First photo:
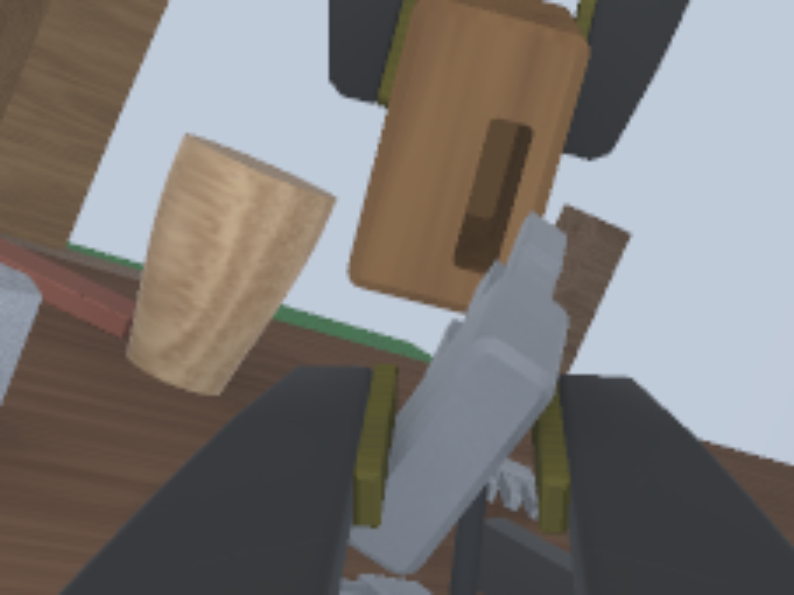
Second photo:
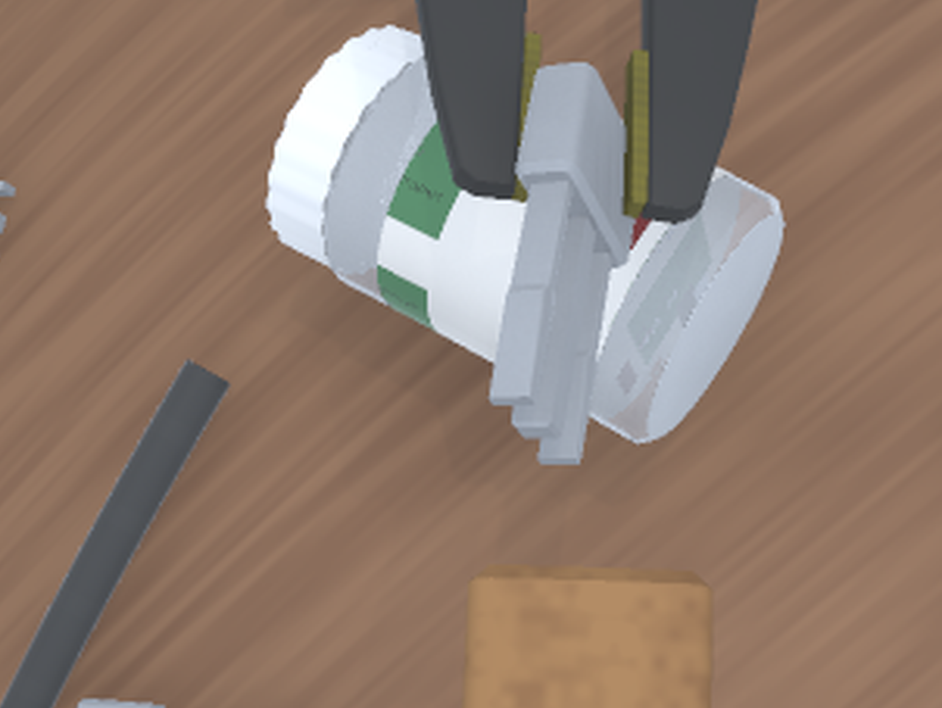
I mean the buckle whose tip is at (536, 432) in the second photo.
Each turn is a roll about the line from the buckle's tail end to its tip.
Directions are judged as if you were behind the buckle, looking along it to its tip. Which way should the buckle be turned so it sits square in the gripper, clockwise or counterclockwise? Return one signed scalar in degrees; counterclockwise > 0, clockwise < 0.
31.8
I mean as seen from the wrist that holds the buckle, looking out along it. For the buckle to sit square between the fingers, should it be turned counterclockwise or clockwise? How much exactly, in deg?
counterclockwise, 31.8°
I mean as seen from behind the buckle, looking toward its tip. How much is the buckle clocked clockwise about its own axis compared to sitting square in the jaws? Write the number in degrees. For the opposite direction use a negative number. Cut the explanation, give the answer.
31.8
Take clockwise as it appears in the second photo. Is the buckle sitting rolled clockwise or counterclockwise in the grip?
counterclockwise
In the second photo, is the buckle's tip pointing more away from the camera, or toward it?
toward
